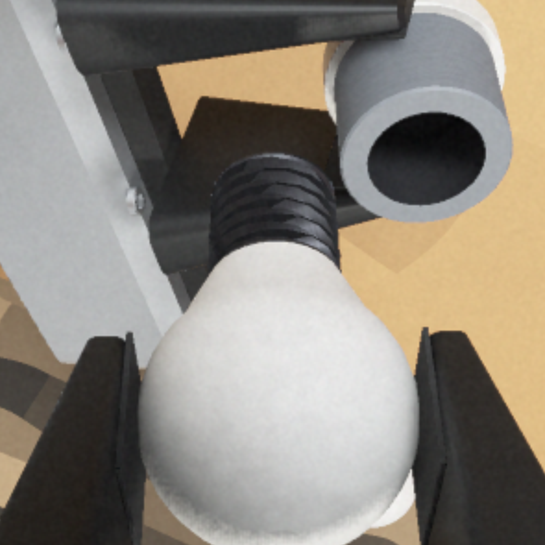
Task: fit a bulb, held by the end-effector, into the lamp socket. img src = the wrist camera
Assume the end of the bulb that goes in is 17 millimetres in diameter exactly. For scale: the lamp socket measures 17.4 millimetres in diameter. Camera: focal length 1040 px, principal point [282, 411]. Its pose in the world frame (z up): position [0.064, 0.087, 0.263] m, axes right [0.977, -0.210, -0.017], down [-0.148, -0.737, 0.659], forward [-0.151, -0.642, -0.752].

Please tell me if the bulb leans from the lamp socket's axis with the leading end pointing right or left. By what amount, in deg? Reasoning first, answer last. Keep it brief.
Leading end at [272, 197]
50 mm back along its center line: [281, 522]
If it were straight, that would be at [281, 522]
The difference has a component of 0.0 px left
At about 9.51 px/mm, that's 0.0 / 9.51 = 0.0 mm
Its rear end leans asin(0.0 / 50) = 0° that way
Answer: 0°

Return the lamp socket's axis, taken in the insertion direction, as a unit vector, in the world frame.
[0.01, 0.21, -0.98]

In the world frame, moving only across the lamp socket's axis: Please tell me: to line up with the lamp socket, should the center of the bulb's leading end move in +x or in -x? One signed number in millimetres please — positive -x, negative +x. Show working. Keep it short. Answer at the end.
Move right ≈ 21.8 mm, along [1.00, -0.08, -0.01]
Move away from the camera ≈ 9.2 mm, along [-0.08, -0.97, -0.21]
x: 21.8 × 1.0 + 9.2 × -0.08 = 21.1 mm
Answer: -21.1

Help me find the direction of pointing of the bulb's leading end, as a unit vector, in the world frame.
[0.01, 0.21, -0.98]

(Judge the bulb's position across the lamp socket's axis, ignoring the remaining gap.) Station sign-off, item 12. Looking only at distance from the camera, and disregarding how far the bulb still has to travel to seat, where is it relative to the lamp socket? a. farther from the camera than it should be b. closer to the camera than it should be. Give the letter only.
b

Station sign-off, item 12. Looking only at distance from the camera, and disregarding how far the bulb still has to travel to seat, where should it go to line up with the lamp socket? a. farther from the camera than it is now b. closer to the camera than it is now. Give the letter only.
a

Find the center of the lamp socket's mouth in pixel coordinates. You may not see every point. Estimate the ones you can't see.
[426, 160]

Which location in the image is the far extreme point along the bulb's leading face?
[280, 239]

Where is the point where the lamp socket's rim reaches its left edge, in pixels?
[367, 167]

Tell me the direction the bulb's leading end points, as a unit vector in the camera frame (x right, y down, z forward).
[-0.02, -0.80, 0.60]

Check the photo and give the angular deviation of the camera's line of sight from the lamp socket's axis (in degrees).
41

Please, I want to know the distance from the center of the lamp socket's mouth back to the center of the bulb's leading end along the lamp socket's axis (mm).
14.6

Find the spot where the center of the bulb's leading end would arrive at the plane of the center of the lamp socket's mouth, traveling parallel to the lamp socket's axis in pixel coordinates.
[270, 128]
